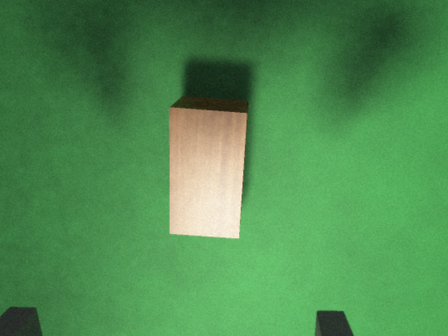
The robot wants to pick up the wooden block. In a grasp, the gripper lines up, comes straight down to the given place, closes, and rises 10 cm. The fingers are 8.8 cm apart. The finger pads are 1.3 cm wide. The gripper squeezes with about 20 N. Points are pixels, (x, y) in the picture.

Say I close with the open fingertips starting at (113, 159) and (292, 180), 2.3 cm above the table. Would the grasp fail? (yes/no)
no
